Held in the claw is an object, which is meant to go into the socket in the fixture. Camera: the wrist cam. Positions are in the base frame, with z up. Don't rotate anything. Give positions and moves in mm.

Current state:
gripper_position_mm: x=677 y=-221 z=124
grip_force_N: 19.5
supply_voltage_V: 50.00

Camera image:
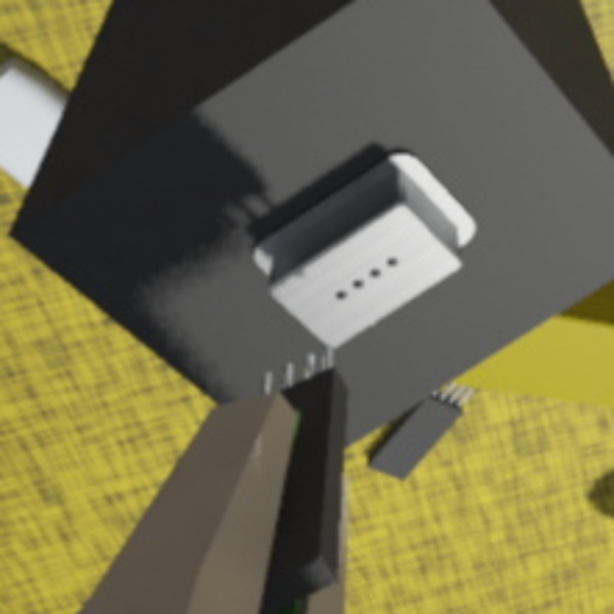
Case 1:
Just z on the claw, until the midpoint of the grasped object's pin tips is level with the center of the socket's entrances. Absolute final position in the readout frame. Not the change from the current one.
x=677 y=-221 z=115
